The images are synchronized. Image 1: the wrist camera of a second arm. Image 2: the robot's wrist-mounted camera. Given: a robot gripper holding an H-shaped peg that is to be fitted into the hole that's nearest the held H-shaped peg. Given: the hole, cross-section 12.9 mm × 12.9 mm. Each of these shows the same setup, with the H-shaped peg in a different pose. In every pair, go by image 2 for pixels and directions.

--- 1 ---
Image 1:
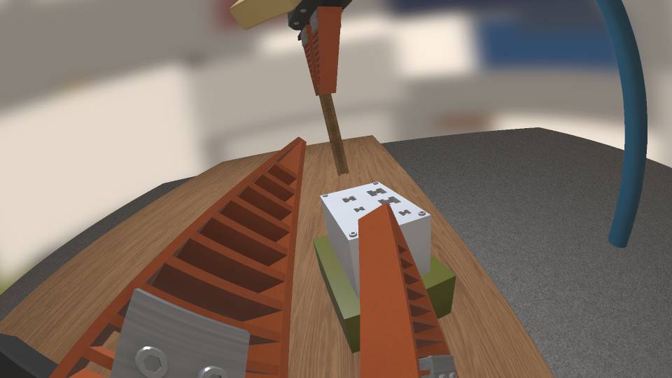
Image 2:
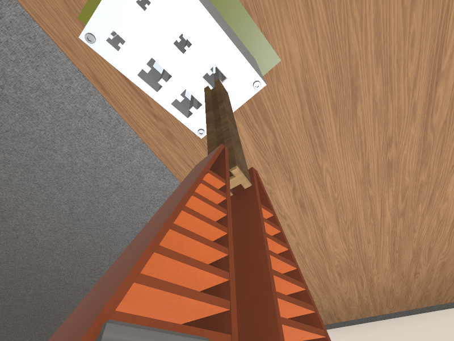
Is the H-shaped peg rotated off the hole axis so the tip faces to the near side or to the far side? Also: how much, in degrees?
3 degrees to the far side
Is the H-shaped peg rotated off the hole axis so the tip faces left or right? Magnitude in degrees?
3 degrees left
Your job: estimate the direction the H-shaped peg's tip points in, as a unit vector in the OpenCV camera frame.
[-0.10, -0.63, 0.77]
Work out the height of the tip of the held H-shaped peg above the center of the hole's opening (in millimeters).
29.7

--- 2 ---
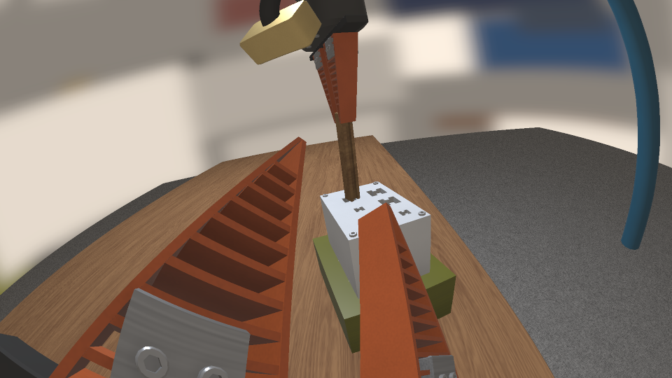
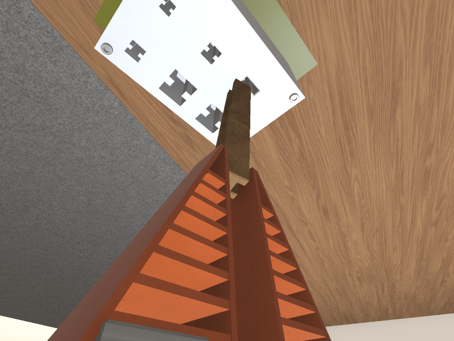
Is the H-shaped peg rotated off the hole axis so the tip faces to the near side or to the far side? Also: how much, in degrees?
5 degrees to the far side
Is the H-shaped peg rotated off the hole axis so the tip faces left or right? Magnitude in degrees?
4 degrees right
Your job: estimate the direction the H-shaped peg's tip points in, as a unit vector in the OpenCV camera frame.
[0.09, -0.64, 0.76]
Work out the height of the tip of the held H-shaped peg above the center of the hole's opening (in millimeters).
0.9

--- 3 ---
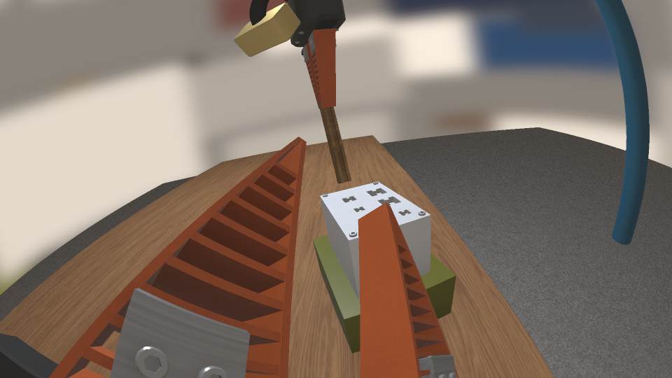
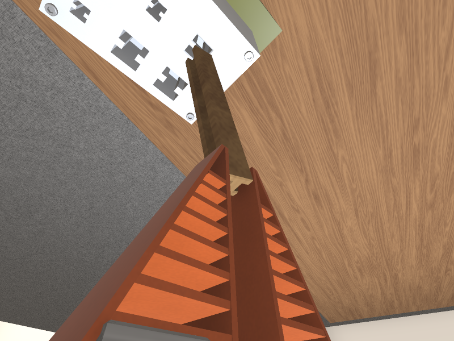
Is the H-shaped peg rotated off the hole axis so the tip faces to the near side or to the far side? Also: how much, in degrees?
6 degrees to the near side
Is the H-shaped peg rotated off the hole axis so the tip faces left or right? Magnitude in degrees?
14 degrees left
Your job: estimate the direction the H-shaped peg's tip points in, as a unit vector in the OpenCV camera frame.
[-0.21, -0.79, 0.57]
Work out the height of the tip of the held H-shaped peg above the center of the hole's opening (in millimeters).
19.3

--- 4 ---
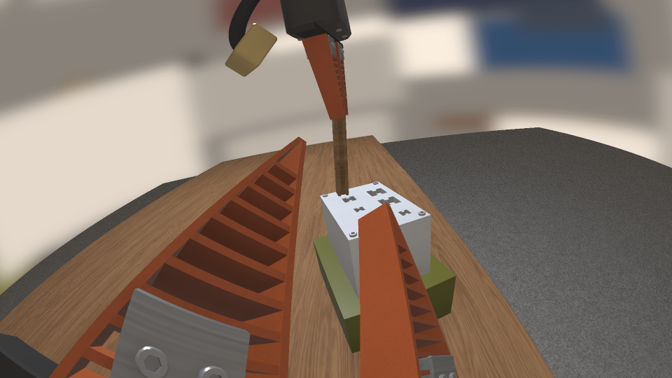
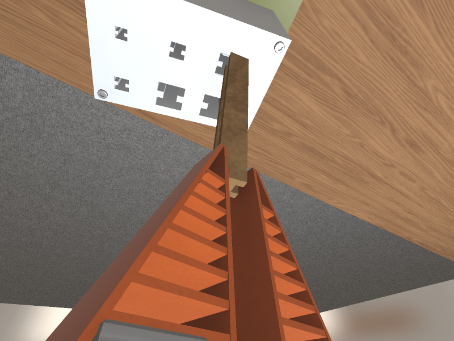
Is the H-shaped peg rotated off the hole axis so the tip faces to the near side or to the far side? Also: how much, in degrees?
2 degrees to the near side
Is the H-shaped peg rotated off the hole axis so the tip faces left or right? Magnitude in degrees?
7 degrees right
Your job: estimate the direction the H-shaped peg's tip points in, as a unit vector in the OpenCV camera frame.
[0.06, -0.78, 0.62]
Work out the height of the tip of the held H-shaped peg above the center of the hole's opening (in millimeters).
6.1
